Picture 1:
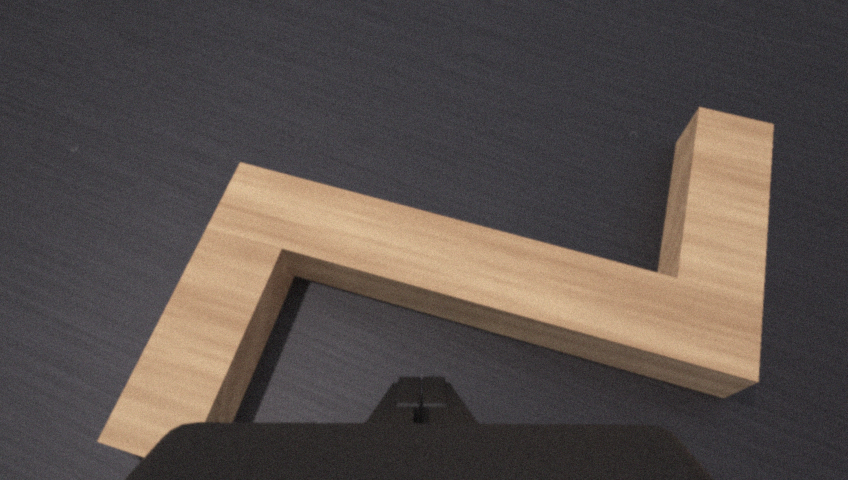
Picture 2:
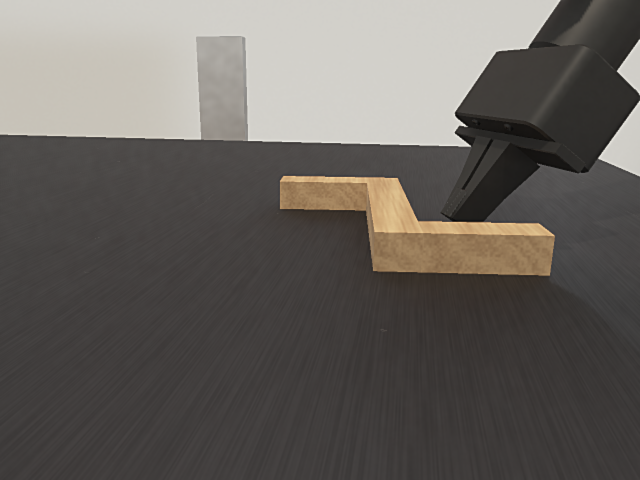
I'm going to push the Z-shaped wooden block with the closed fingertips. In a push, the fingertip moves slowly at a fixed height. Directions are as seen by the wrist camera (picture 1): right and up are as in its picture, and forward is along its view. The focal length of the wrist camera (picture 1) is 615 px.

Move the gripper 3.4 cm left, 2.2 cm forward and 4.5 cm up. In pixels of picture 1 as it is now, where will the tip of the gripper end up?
[304, 233]

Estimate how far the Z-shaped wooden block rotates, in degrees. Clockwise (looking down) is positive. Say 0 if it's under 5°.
11
